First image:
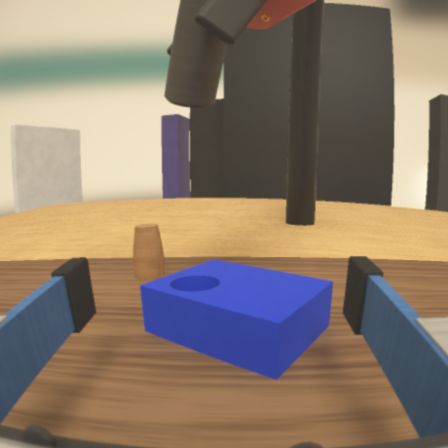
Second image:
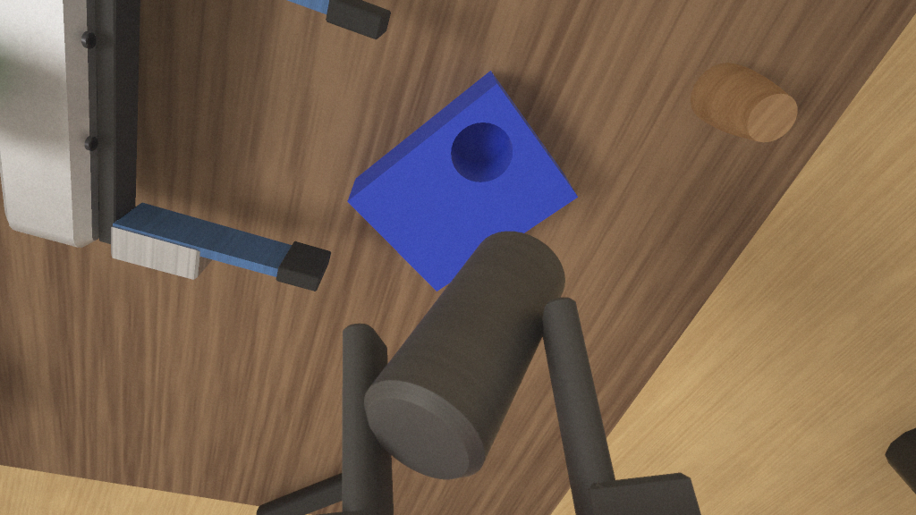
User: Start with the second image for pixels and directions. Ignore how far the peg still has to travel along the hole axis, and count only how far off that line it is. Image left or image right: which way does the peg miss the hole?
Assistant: Image right

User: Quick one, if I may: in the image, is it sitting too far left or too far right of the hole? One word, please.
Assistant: right

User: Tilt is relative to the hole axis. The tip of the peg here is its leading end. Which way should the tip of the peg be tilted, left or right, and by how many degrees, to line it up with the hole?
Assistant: Left, 27 degrees
